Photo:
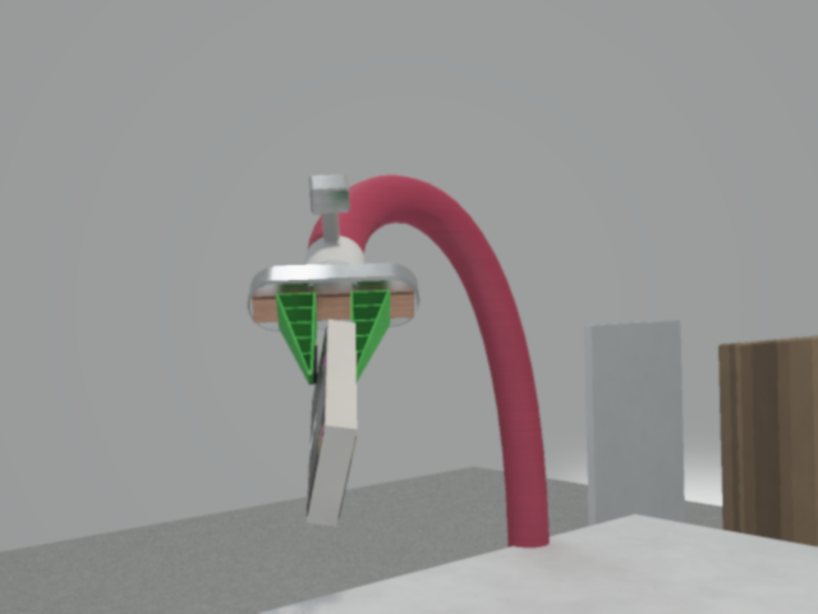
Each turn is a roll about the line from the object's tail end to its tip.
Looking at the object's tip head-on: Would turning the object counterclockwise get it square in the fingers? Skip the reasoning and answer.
yes
